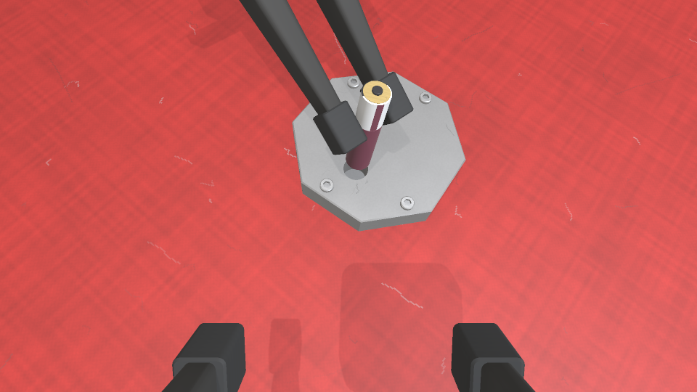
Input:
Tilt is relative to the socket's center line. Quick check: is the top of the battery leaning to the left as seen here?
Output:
No.
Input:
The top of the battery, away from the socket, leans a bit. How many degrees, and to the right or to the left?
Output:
3° to the right
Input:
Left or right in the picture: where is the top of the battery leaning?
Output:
Right
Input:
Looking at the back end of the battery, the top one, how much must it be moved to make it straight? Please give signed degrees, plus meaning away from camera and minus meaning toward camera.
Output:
-4°
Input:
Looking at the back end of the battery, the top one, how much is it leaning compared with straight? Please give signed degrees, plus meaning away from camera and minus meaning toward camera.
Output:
+4°
